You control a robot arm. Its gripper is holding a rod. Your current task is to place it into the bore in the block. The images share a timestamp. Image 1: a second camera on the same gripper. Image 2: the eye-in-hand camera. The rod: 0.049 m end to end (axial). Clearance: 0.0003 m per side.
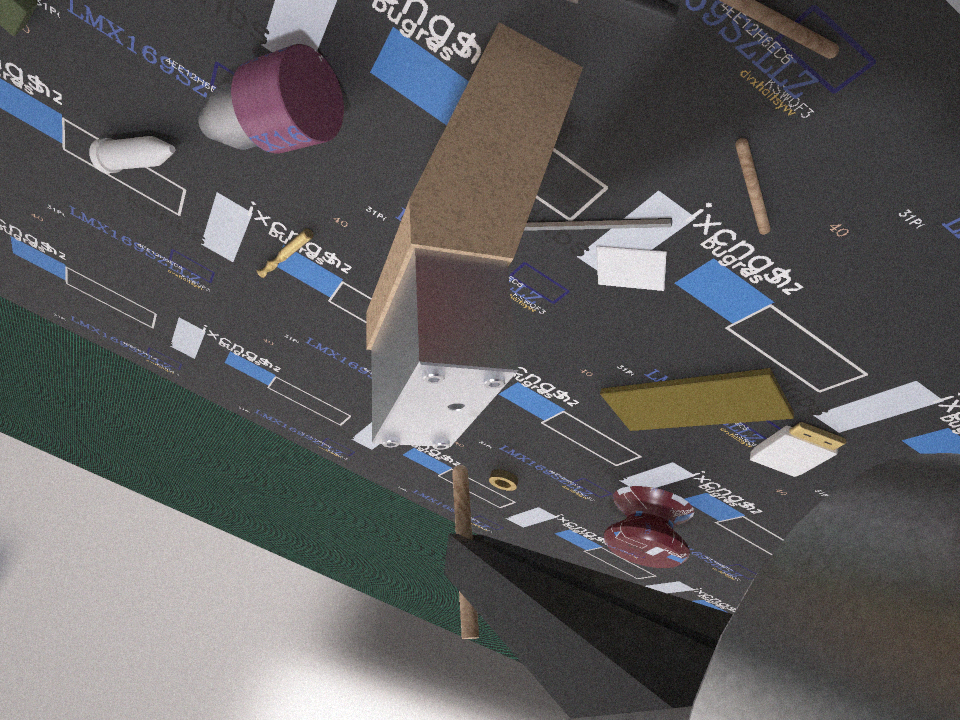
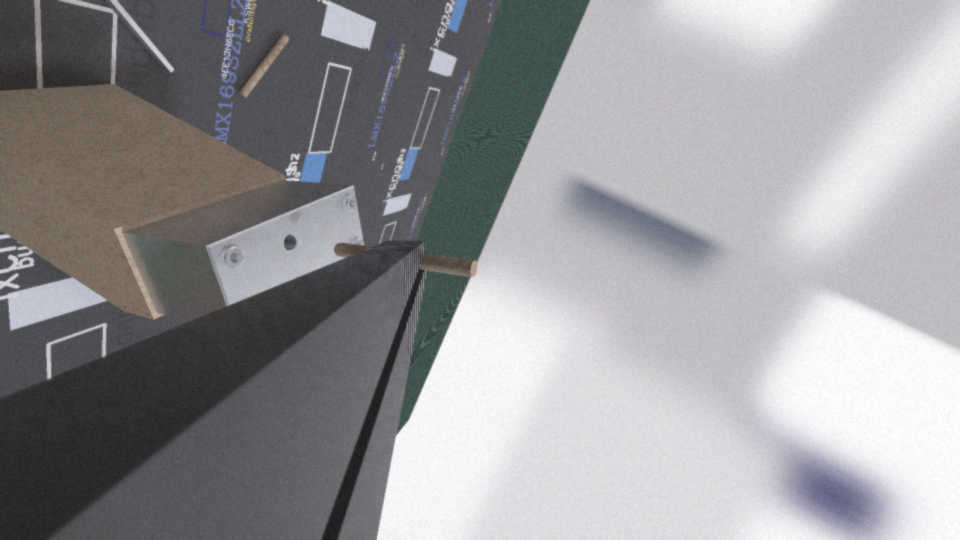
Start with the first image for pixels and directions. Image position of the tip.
(459, 465)
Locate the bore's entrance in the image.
(456, 407)
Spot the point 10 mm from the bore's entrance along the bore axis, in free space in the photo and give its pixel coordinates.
(458, 437)
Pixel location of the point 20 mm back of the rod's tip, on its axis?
(463, 532)
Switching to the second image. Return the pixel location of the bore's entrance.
(290, 242)
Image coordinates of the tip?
(335, 248)
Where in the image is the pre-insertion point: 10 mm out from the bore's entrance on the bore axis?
(313, 245)
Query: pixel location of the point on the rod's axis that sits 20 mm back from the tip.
(388, 256)
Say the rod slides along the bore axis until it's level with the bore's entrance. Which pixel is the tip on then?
(291, 242)
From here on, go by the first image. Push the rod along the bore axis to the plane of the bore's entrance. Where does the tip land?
(456, 407)
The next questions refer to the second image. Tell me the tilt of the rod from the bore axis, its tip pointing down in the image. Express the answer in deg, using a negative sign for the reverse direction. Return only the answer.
0.0
